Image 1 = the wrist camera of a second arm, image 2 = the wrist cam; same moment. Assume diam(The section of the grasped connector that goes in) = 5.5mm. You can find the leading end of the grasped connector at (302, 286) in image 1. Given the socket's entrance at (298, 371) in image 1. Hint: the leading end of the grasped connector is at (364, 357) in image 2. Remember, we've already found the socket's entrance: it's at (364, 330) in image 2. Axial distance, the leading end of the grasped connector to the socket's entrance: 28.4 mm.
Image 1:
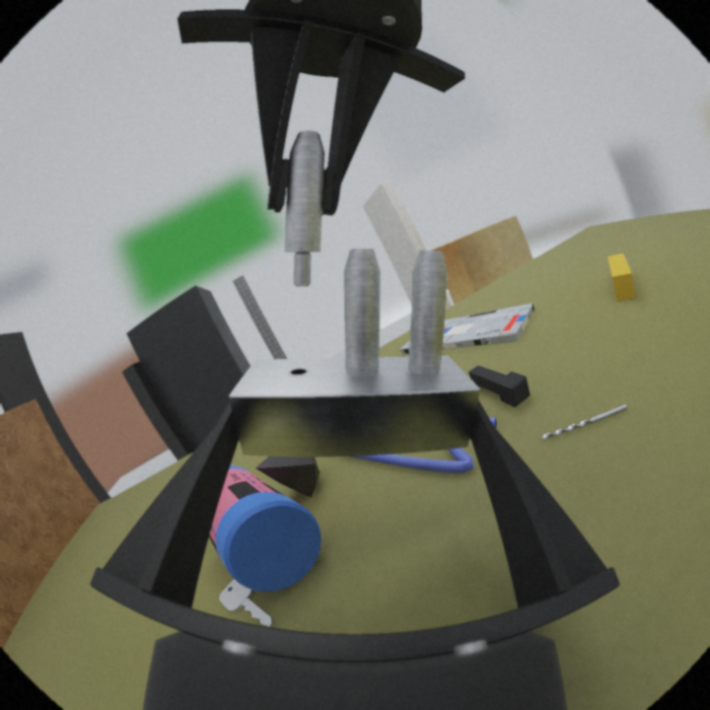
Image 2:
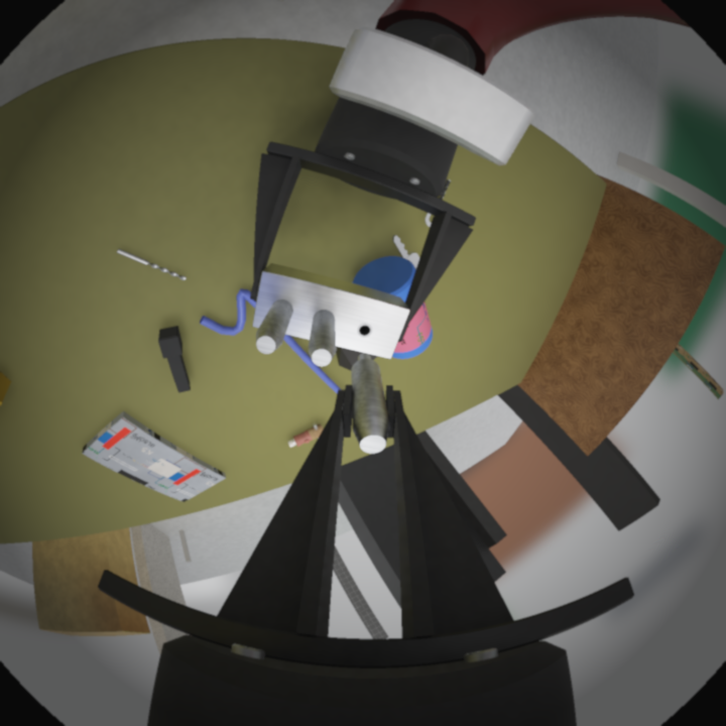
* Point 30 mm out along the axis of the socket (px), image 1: (292, 282)
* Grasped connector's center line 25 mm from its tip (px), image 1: (304, 208)
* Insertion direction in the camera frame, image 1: [0.01, 0.94, 0.34]
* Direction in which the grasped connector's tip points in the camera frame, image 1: [-0.04, 0.95, 0.32]
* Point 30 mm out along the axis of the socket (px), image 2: (372, 358)
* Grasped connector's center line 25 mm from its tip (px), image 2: (367, 391)
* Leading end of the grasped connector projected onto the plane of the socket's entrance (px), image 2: (358, 331)
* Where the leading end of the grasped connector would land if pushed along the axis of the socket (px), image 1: (307, 370)
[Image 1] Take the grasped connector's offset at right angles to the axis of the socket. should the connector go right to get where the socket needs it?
no
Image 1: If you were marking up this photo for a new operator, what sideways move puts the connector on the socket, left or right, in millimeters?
Left, 3 mm
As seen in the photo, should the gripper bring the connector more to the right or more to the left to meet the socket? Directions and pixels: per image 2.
It should bring it more to the right.
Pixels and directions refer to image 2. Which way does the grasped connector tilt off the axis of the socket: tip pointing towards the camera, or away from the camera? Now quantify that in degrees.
0.0°
